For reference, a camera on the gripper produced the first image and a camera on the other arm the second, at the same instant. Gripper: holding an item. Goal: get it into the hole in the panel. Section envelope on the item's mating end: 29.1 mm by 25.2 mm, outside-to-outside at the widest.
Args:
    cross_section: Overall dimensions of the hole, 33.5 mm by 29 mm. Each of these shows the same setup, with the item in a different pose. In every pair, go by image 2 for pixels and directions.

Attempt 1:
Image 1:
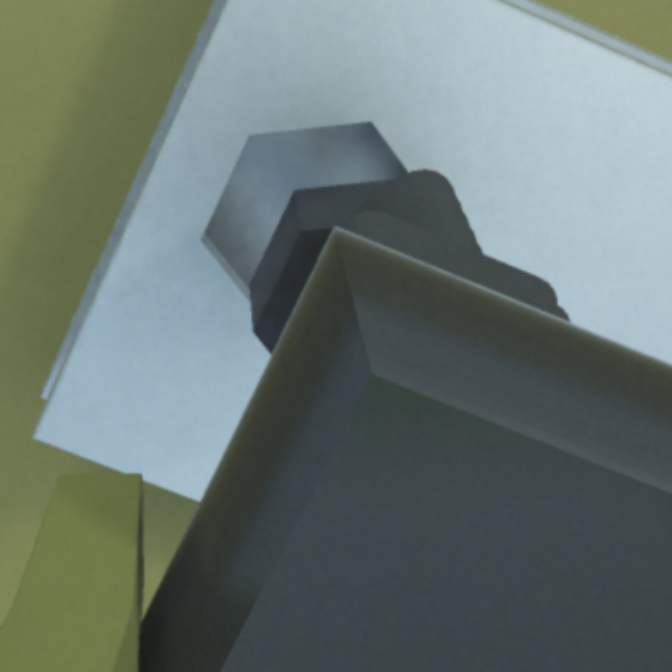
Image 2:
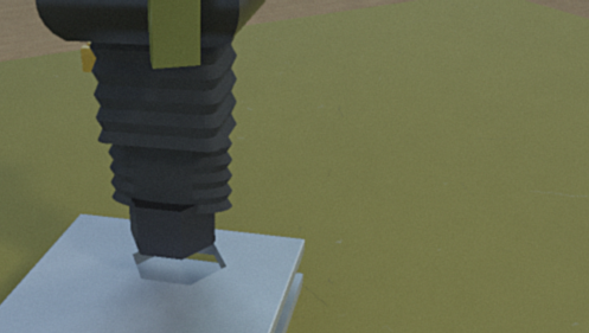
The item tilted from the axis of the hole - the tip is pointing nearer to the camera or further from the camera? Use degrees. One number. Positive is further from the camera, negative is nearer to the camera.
0
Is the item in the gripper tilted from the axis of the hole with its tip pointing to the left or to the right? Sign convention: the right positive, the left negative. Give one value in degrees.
0
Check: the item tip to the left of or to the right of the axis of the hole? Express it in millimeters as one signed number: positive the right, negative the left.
-1.8

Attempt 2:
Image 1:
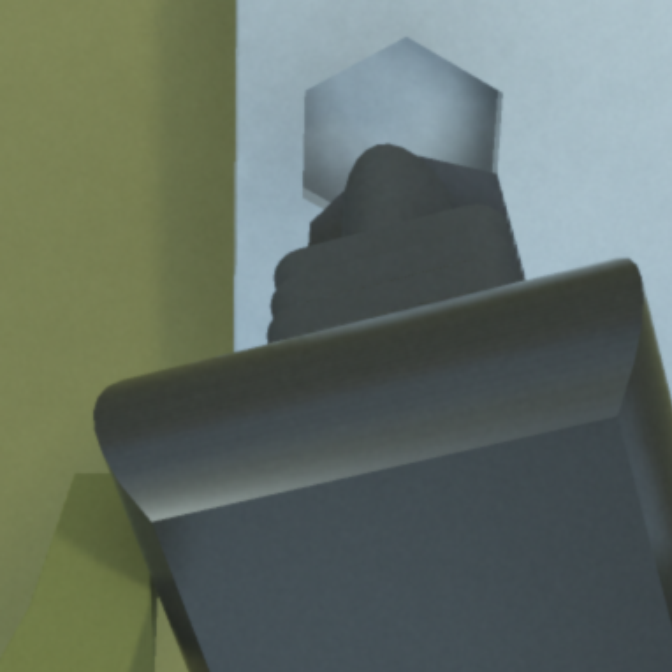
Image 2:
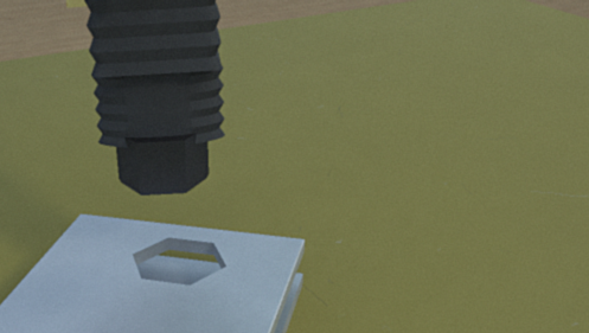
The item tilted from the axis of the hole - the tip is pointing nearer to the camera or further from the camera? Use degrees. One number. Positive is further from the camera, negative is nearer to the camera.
-4
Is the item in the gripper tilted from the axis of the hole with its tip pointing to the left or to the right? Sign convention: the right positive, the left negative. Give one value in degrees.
+1
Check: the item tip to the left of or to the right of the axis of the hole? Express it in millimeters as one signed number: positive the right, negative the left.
-3.7
